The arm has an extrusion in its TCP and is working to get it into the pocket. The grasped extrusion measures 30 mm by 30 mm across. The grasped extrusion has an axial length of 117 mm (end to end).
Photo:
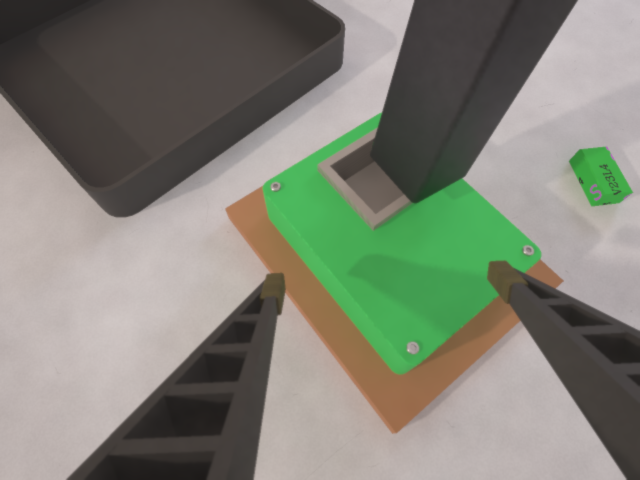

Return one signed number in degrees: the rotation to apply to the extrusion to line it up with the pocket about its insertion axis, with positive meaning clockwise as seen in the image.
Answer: -3.9
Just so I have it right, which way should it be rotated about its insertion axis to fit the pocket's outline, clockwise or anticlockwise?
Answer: Anticlockwise
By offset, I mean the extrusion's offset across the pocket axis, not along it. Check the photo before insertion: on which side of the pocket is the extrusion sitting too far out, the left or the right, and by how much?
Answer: The right, 14.6 mm
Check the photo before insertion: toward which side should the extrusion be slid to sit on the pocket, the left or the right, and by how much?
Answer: The left, 14.6 mm
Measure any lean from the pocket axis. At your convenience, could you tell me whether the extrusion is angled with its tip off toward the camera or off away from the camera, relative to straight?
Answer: Toward
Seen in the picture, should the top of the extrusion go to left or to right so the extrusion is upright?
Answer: left
